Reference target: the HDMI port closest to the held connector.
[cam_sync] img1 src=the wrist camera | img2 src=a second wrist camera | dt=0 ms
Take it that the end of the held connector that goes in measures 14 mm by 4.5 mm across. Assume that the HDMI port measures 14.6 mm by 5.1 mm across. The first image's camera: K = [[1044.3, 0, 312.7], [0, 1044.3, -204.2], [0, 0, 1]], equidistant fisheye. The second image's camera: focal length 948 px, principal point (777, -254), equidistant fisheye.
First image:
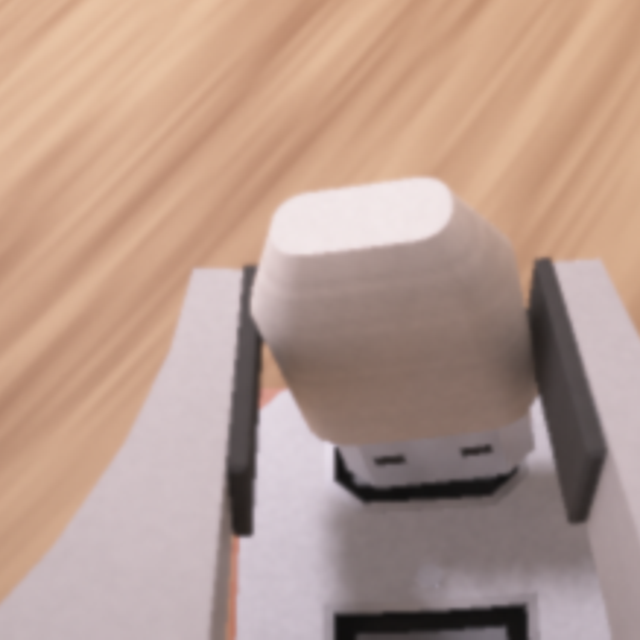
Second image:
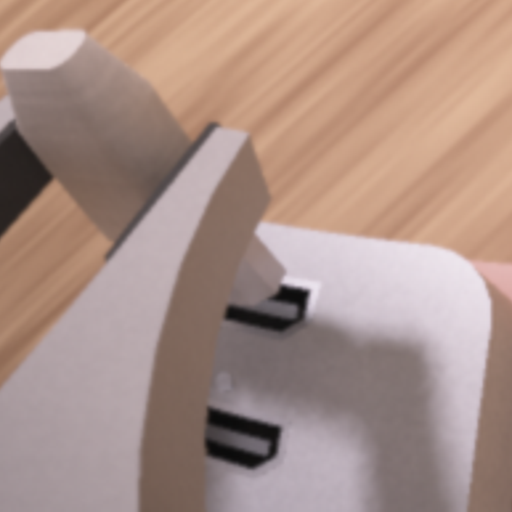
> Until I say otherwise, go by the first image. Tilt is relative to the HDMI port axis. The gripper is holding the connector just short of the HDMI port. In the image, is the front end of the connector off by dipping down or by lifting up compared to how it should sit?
down
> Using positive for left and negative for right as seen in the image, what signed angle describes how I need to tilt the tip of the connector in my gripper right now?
9°
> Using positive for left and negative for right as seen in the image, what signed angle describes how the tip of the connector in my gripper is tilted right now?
-9°
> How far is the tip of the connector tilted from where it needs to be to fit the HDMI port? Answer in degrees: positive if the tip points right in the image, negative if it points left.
+9°
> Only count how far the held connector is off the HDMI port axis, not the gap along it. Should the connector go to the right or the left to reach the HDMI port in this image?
The left
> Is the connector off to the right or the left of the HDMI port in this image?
The right
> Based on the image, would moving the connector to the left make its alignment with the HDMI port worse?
No
